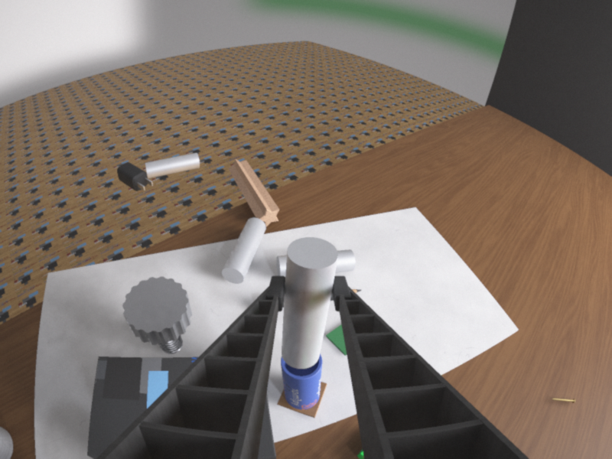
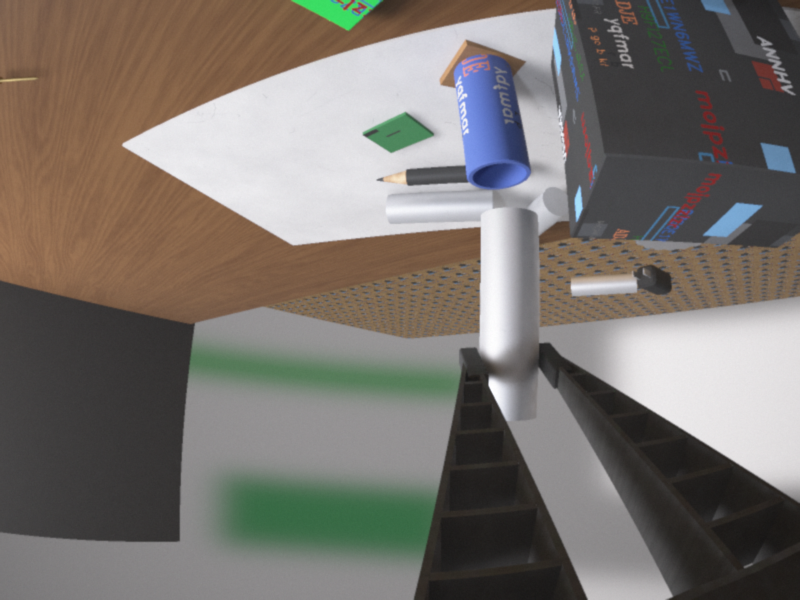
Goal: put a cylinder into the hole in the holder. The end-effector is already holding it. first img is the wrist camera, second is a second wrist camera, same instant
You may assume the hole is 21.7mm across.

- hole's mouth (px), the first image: (301, 360)
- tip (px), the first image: (300, 353)
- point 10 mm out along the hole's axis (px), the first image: (301, 352)
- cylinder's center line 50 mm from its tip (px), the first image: (308, 290)
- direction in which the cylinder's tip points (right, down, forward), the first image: [-0.08, 0.82, 0.56]
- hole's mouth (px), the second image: (499, 176)
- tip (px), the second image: (509, 216)
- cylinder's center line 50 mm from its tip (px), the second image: (509, 353)
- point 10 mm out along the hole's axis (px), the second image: (502, 199)
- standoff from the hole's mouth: 19.6 mm
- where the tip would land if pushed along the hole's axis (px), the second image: (502, 169)
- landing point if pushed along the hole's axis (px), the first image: (300, 368)

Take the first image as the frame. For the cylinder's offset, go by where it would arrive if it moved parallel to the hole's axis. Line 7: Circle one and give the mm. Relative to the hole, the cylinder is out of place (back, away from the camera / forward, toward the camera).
Forward, toward the camera, 5.6 mm

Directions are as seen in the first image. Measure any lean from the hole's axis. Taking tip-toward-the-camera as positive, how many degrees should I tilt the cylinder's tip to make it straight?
-5 degrees

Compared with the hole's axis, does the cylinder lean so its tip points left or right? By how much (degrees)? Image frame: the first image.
left, 5°
